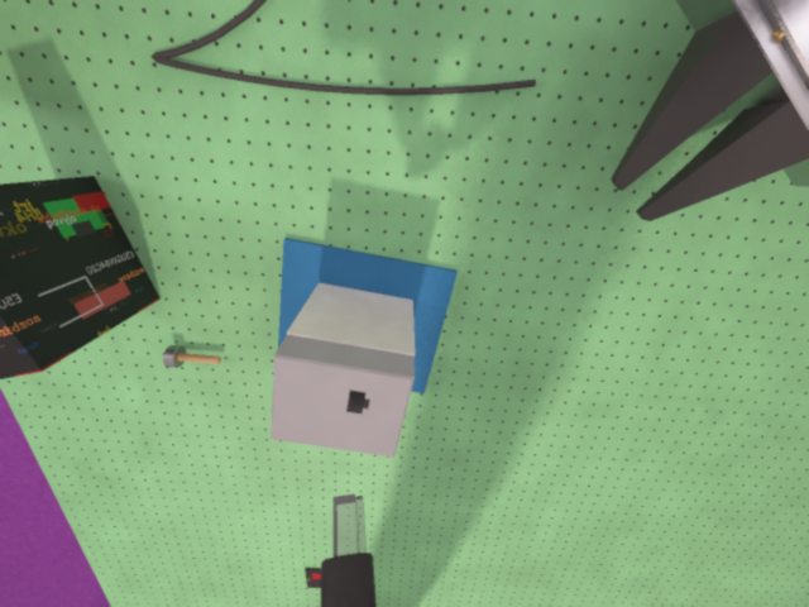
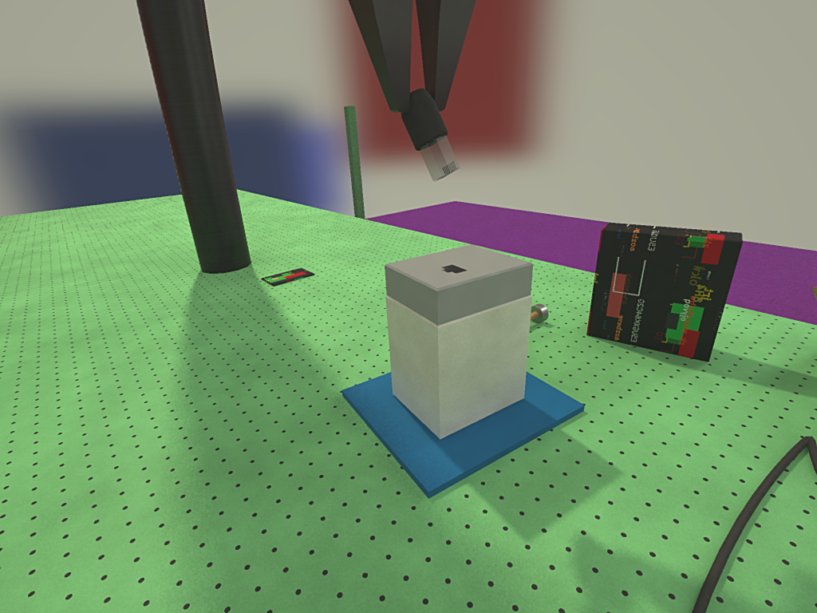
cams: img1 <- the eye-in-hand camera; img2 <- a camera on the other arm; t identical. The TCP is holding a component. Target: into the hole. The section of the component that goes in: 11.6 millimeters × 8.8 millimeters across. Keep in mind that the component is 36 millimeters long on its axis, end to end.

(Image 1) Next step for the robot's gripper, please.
Swing the component's rear end 13.0 deg to the left and 22.7 deg toward the viewer, pivoting on its leading end. Roll it 10.6 deg clockwise, as seen from its rear end. Shift the component 3 mm to the left and 2 mm toward the viewer. Then push it straight in.

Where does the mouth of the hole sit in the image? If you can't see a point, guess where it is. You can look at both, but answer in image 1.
(356, 402)

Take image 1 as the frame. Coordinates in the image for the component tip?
(345, 499)

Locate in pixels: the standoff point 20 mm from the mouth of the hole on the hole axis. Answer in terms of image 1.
(348, 438)

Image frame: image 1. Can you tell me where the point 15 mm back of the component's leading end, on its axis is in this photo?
(347, 557)

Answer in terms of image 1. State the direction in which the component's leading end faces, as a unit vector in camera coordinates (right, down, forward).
[-0.14, -0.75, 0.65]

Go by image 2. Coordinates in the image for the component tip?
(446, 175)

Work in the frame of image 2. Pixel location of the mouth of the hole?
(454, 268)

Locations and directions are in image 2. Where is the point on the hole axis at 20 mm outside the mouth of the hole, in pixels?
(454, 227)

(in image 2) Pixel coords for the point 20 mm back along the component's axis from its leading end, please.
(427, 131)

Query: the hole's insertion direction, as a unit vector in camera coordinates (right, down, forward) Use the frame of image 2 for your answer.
[0.05, 0.91, 0.40]

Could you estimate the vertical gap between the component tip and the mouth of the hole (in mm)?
43

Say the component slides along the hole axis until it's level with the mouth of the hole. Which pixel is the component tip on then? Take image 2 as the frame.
(447, 269)

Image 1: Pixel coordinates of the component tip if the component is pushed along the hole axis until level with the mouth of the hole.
(361, 406)
